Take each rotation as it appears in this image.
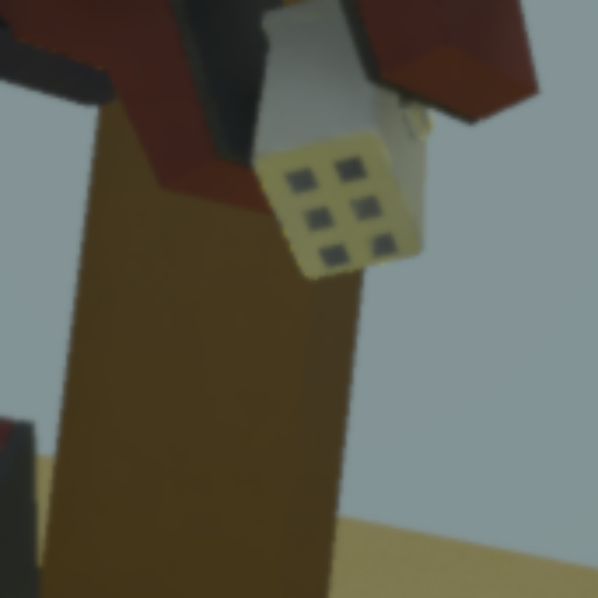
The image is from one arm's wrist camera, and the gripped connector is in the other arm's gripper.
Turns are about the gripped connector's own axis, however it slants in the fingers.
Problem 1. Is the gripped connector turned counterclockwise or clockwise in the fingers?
Clockwise
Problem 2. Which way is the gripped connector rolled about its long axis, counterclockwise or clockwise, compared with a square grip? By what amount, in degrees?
15 deg clockwise
